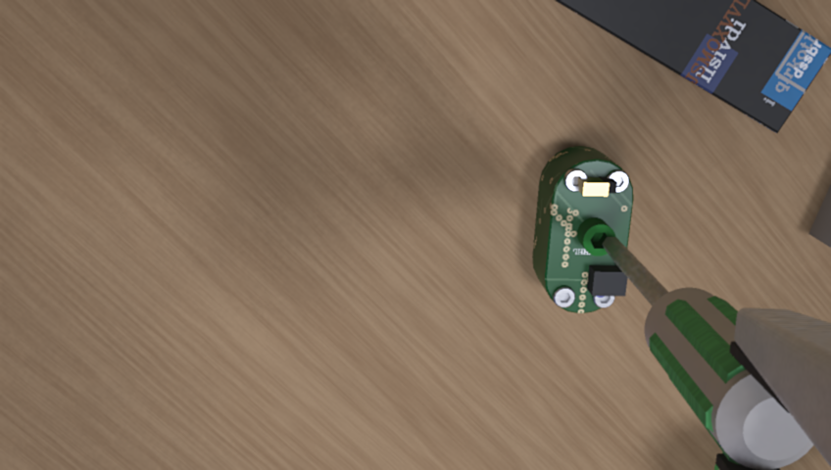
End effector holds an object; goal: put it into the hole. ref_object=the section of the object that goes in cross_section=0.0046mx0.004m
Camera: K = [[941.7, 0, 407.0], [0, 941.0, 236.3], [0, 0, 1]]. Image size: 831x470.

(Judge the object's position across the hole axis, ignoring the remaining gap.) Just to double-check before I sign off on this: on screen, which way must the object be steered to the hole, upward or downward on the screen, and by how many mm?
Upward, 1.0 mm
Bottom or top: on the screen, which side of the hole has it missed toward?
bottom
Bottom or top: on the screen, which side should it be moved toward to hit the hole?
top
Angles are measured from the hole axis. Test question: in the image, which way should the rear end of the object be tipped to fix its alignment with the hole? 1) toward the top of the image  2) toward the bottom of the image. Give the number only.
2
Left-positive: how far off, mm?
-2.9 mm
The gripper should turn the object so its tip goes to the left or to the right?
So the tip goes to the left.
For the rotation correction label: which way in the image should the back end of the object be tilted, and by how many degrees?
Right, 4.4°
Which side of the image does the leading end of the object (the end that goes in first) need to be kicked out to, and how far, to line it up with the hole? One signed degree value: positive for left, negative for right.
4.4°
